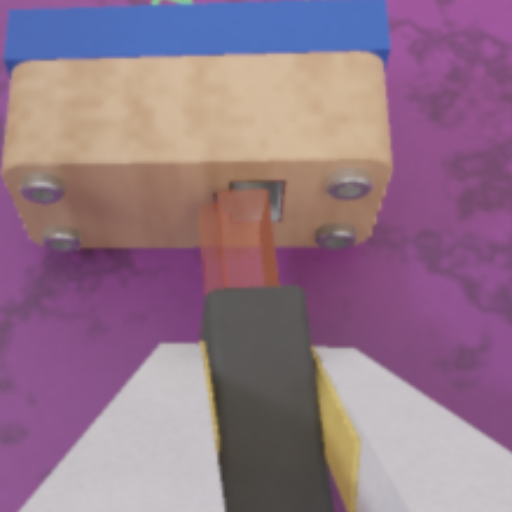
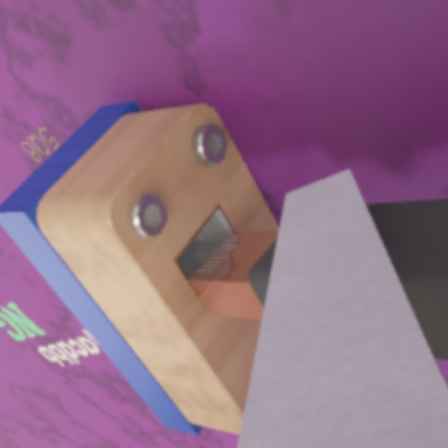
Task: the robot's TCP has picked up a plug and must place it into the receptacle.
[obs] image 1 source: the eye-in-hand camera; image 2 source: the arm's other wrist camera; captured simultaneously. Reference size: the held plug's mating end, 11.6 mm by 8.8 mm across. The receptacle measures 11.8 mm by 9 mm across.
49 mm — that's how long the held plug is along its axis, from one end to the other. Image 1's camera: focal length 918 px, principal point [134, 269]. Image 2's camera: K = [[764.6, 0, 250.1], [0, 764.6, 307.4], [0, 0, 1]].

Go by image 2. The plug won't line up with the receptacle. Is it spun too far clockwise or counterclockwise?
It's spun 4.4° too far clockwise.

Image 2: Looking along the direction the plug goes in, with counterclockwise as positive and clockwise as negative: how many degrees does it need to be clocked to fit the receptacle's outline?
4.4°

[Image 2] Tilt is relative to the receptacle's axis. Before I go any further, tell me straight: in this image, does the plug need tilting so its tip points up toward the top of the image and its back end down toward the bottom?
Yes

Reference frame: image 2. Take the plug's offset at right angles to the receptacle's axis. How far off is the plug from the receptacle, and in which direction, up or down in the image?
3 mm down

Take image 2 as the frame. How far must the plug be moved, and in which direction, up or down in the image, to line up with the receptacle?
3 mm up

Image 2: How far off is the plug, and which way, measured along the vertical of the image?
3 mm toward the bottom

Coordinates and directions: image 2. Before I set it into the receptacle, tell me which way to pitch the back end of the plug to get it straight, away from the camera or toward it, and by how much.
Away from the camera by 4.8°

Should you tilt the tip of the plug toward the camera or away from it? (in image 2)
toward

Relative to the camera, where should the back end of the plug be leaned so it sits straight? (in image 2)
Away from the camera
